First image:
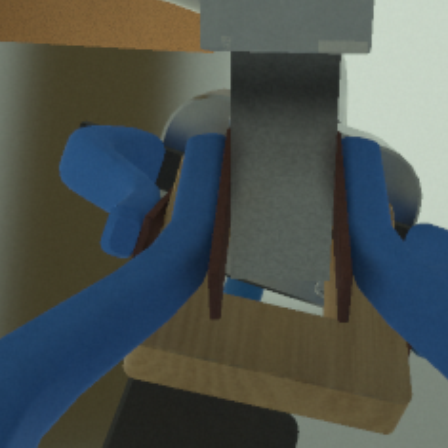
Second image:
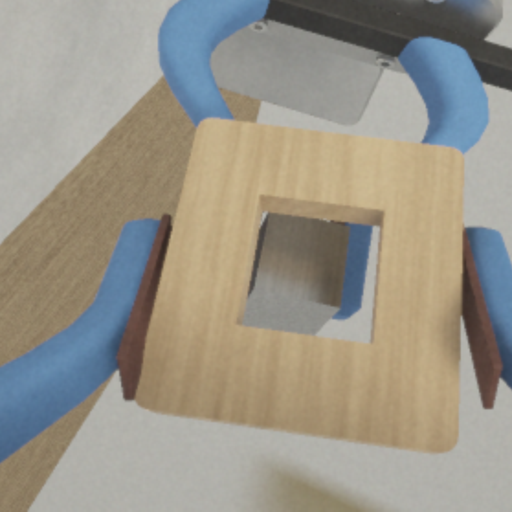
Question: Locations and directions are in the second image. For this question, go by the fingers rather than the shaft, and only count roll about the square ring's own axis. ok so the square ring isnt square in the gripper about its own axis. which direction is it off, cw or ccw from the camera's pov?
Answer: cw

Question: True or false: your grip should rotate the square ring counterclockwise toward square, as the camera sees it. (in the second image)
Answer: True

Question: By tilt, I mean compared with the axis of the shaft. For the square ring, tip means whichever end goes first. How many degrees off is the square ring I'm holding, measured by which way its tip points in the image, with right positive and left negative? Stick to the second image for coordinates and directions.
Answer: 15°

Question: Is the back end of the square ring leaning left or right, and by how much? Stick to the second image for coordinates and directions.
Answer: Left, 15°

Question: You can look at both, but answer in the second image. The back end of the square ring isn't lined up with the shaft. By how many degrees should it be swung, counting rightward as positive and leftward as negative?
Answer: +15°

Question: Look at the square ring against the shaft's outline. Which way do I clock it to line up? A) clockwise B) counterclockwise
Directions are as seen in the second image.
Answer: A

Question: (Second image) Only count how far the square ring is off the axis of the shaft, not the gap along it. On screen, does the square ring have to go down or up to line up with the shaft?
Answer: Up

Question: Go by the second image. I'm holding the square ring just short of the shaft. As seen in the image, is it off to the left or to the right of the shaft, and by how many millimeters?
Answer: To the left, 1 mm

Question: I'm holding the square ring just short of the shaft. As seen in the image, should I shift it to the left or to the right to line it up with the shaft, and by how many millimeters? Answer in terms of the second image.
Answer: To the right, 1 mm

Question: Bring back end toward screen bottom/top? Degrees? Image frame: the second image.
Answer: Toward screen top, 6°

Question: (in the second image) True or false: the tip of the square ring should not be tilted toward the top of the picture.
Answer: True

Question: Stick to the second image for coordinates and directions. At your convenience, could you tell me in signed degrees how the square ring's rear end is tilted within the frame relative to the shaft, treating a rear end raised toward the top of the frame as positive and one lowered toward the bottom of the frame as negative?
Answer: -6°
